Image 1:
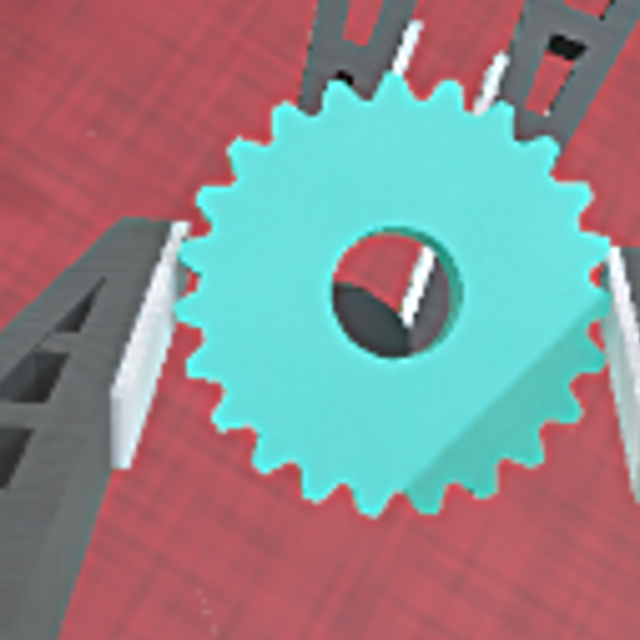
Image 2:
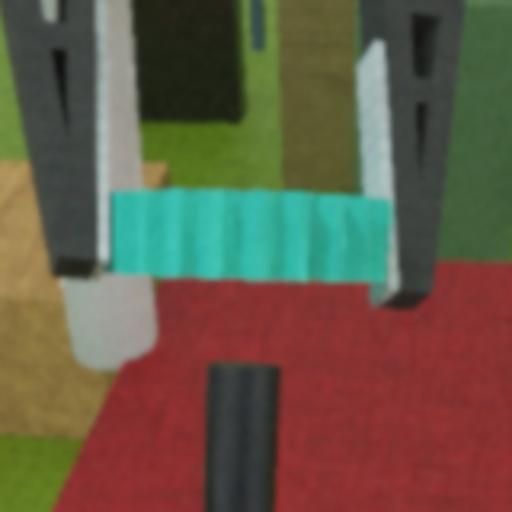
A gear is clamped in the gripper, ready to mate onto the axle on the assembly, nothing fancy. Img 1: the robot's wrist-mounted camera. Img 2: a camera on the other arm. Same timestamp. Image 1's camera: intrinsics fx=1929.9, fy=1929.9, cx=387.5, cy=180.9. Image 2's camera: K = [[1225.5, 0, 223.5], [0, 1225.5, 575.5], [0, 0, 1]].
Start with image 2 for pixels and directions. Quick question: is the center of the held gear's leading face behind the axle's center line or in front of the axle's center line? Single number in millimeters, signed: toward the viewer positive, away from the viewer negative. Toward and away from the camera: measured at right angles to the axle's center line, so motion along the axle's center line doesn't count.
+4.6

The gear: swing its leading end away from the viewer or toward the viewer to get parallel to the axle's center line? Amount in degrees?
0°
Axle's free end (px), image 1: x=358, y=348
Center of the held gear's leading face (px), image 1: x=388, y=297
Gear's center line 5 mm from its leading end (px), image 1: x=392, y=294
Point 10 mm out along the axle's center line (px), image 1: x=364, y=347
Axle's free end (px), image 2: x=243, y=365
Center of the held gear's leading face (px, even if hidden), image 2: x=243, y=276
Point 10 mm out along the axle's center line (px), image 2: x=246, y=285
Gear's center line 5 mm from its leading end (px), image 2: x=245, y=234
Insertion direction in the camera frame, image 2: [-0.03, 0.97, 0.26]
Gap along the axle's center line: 11.3 mm
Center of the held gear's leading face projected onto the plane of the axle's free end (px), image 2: x=240, y=368
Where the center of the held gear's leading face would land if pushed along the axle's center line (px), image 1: x=379, y=301
